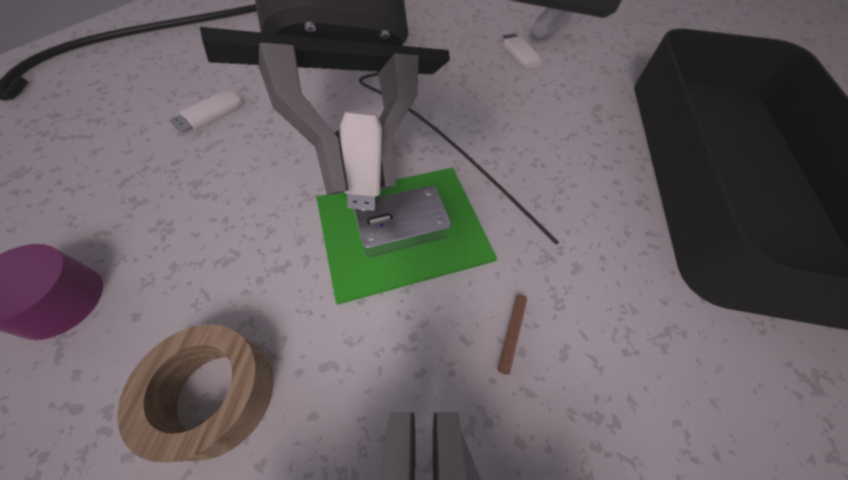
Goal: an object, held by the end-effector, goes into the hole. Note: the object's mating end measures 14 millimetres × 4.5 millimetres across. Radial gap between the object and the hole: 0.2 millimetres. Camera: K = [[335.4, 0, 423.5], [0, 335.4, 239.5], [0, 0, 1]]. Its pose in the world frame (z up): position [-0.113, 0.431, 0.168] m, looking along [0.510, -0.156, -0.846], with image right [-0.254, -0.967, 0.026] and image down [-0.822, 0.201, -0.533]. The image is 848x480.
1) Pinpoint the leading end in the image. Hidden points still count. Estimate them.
(361, 207)

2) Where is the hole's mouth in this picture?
(379, 218)

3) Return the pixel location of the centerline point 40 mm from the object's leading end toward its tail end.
(361, 132)

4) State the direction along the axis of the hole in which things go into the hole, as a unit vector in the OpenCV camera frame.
[-0.03, 0.53, 0.85]

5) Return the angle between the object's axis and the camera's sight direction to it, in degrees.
64°

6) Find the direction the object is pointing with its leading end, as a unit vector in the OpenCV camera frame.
[-0.09, 0.85, 0.52]

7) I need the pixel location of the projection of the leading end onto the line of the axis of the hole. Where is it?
(378, 208)

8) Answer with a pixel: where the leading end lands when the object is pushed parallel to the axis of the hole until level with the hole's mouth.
(363, 217)

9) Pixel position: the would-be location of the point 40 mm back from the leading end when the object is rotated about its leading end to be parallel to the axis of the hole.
(349, 151)

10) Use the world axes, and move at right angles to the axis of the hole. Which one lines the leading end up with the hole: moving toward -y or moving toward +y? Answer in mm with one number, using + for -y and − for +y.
9

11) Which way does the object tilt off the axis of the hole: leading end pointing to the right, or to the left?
left

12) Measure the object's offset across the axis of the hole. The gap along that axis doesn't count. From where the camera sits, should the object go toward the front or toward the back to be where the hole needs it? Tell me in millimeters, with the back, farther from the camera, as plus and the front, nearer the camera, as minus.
-3 mm

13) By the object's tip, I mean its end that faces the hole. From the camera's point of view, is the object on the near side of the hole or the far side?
The far side.

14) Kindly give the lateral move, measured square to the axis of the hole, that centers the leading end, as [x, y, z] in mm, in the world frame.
[-2.8, -8.5, 0.0]

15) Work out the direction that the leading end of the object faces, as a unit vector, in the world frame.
[-0.41, 0.18, -0.89]

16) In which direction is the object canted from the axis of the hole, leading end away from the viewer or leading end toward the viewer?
toward

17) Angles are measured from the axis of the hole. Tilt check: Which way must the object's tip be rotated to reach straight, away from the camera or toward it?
The tip must be rotated 25° away from the camera.

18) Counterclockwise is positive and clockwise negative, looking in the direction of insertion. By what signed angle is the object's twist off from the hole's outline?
-21°

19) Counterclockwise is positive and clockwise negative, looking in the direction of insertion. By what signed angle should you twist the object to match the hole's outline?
+21°

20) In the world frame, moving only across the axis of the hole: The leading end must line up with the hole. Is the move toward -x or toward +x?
-x
